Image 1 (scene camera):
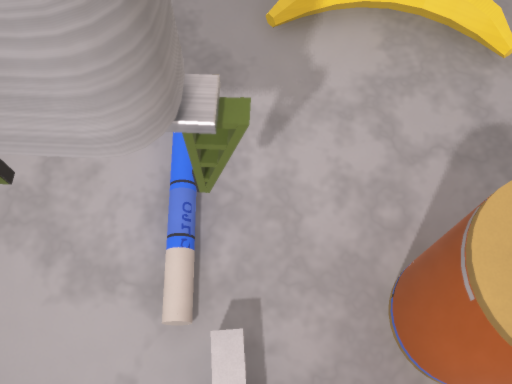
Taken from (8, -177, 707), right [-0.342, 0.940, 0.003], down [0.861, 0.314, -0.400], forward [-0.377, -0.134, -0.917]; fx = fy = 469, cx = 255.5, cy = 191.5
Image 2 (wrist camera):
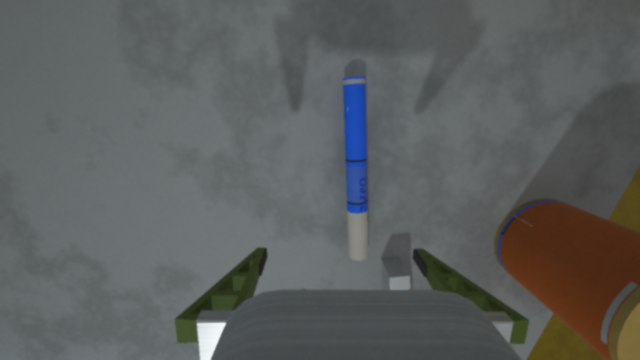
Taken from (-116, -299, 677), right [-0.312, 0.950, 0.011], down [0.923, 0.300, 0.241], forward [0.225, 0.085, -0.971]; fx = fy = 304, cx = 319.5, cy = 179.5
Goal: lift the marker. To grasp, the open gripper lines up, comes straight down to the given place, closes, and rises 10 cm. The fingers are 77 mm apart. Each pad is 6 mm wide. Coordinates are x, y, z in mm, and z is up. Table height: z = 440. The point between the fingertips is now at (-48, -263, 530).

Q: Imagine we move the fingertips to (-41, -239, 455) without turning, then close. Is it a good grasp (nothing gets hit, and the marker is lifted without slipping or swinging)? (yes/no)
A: no
